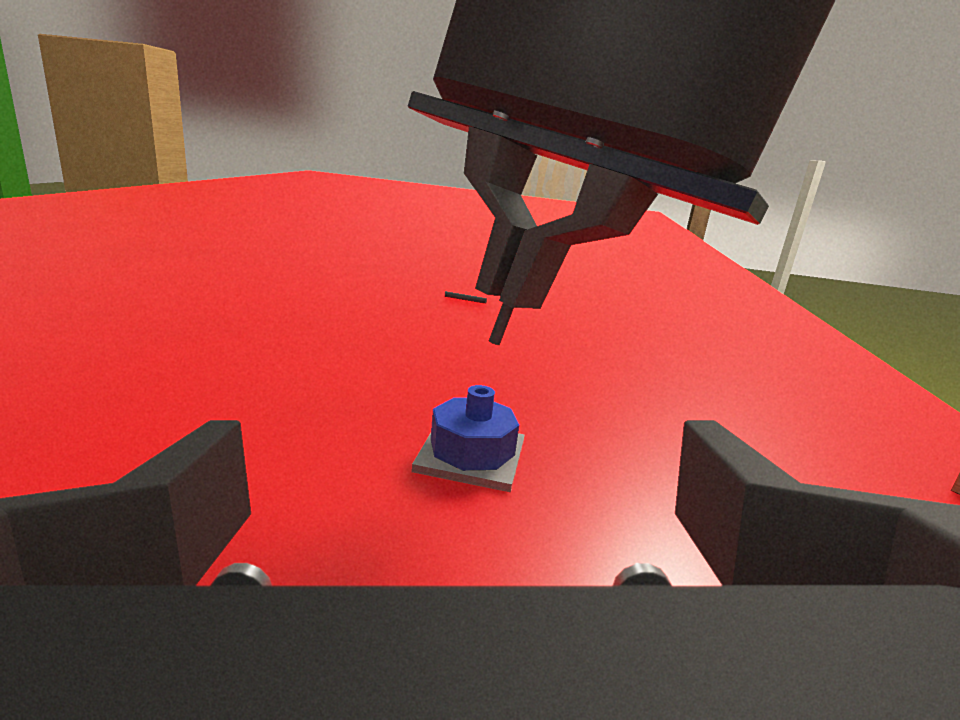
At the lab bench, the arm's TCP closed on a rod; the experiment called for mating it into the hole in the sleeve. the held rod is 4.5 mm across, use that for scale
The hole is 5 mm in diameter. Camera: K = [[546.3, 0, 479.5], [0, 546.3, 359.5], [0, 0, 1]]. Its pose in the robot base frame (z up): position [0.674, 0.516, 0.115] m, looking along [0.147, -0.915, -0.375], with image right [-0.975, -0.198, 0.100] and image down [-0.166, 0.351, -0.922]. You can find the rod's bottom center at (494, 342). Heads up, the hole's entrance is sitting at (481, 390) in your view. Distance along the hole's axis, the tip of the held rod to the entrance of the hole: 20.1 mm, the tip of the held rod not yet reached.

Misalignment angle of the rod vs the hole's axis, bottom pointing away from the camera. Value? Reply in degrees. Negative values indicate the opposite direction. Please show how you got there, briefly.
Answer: If it were straight, the rod would be seen about 70° from end-on
It's seen about 75° from end-on
Its top leans 75 - 70 = 5° further from the camera, so its bottom points nearer to the camera
Final answer: -5
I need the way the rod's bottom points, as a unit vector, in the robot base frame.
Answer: [0.22, 0.11, -0.97]
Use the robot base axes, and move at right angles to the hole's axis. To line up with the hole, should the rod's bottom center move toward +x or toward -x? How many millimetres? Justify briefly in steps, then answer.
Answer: Move to the right ≈ -2.6 mm, along [-0.99, -0.14, 0.00]
Move further from the camera ≈ 1.7 mm, along [0.14, -0.99, 0.00]
x: -2.6 × -0.99 + 1.7 × 0.14 = 2.8 mm
Final answer: +x, 2.8 mm
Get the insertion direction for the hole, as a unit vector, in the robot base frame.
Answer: [0.00, 0.00, -1.00]
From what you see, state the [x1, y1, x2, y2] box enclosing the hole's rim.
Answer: [474, 387, 488, 393]
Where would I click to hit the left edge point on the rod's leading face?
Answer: (488, 340)
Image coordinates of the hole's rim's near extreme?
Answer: (481, 393)
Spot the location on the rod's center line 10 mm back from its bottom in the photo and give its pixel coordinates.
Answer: (503, 316)
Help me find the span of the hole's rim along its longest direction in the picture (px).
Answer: 13 px
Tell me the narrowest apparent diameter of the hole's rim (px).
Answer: 6 px
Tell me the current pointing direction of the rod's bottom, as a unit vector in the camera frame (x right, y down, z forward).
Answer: [-0.33, 0.90, 0.29]
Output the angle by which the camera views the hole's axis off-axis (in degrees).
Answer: 65°
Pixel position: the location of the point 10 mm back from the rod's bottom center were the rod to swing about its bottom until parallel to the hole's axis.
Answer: (497, 315)
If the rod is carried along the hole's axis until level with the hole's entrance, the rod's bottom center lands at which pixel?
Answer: (488, 393)
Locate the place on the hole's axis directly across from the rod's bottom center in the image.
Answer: (487, 340)
